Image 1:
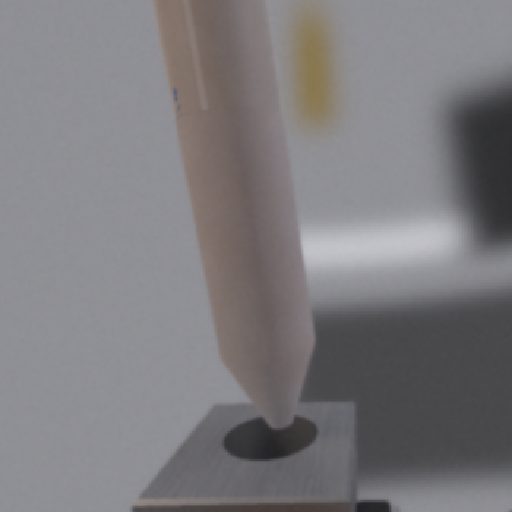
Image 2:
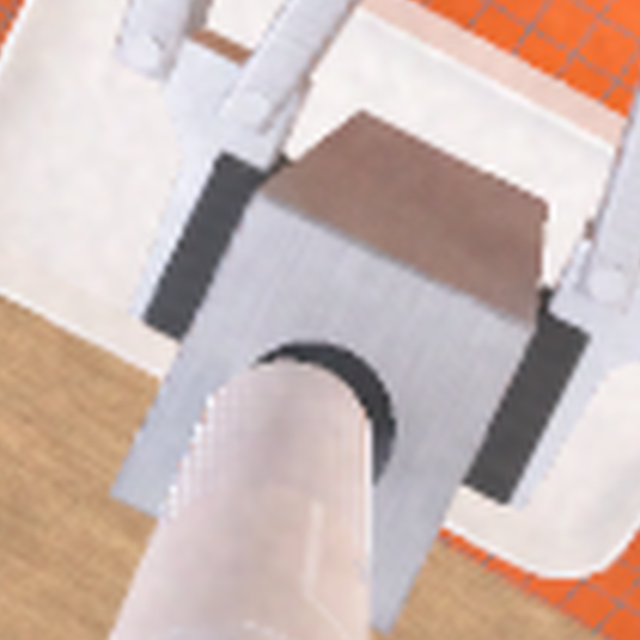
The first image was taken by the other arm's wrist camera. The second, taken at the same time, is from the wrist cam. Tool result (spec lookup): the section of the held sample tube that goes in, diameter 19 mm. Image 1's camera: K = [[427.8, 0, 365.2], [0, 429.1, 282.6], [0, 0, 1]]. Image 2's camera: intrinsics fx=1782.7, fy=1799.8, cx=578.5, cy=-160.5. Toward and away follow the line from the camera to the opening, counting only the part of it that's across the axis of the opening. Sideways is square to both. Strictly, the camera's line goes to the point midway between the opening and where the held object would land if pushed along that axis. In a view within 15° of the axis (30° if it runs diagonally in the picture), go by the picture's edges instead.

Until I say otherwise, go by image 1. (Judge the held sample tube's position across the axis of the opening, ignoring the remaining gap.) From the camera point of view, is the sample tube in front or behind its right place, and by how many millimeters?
In front, 2 mm

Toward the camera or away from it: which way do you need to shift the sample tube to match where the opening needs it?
Away

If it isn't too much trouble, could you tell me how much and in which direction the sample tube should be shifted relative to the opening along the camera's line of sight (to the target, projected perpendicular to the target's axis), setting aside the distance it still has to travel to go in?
2 mm away from the camera

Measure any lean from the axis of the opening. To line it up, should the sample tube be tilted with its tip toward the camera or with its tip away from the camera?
Tilt it 2° with its tip toward the camera.

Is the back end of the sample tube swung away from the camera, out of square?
No

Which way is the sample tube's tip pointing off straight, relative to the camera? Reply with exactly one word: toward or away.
away

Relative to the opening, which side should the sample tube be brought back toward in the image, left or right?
Left

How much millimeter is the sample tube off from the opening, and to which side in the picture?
2 mm to the right

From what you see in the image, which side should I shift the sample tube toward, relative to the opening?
The left

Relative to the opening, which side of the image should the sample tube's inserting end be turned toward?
Left

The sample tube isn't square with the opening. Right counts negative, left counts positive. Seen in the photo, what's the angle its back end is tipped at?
6°

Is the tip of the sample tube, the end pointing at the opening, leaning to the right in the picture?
Yes
